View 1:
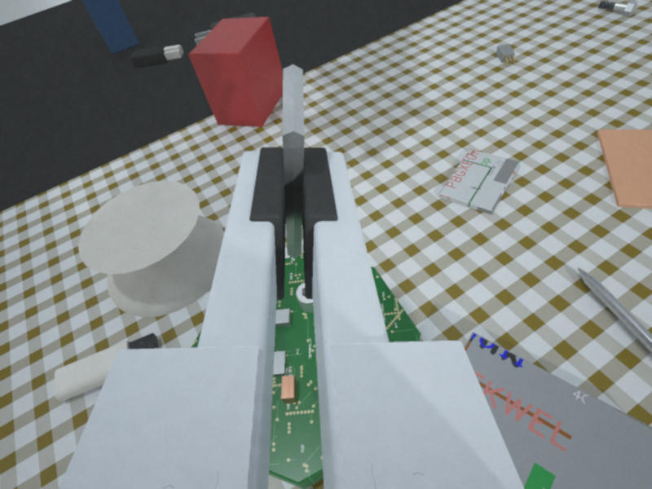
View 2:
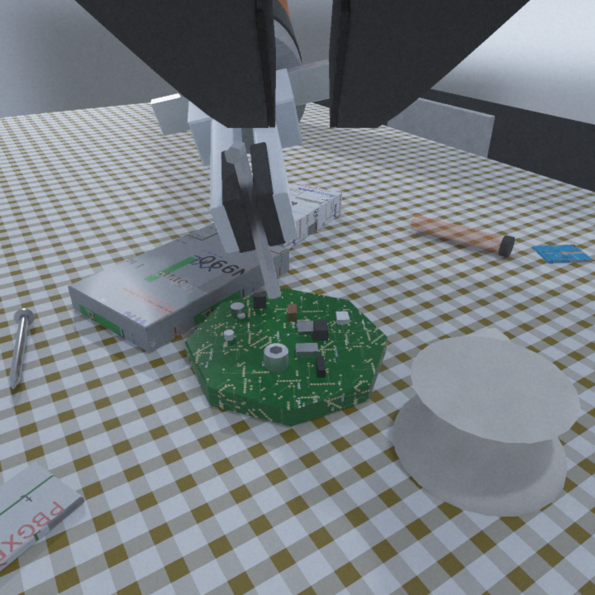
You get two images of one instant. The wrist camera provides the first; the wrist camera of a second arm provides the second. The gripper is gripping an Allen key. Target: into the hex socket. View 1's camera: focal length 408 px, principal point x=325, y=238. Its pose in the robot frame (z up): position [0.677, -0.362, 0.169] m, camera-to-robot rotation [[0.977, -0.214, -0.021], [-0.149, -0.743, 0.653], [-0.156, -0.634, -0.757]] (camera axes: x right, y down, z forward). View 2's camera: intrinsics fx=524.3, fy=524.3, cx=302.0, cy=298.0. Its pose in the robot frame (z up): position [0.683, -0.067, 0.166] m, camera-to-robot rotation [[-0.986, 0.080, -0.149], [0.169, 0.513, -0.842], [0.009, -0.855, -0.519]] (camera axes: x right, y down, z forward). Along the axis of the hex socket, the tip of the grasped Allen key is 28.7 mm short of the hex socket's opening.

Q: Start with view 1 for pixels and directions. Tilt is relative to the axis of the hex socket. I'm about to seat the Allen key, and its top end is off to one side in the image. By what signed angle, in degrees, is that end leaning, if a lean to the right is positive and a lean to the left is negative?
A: 9°
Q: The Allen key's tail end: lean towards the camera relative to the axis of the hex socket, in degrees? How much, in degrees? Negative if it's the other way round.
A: 13
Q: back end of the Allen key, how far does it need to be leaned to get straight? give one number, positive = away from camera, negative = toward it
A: +13°
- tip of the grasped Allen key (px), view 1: x=294, y=251
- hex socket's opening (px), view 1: x=308, y=291
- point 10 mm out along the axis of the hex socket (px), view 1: x=303, y=278
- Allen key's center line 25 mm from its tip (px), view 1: x=294, y=215
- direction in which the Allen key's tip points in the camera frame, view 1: [-0.06, 0.51, 0.86]
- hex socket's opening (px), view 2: x=276, y=349
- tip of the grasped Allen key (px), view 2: x=274, y=296
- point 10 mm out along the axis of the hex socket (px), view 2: x=275, y=332
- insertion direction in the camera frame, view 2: [-0.01, 0.85, 0.52]
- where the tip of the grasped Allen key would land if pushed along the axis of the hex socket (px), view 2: x=276, y=350
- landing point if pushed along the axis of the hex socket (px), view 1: x=308, y=291
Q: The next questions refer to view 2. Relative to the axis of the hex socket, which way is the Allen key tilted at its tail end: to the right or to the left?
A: left
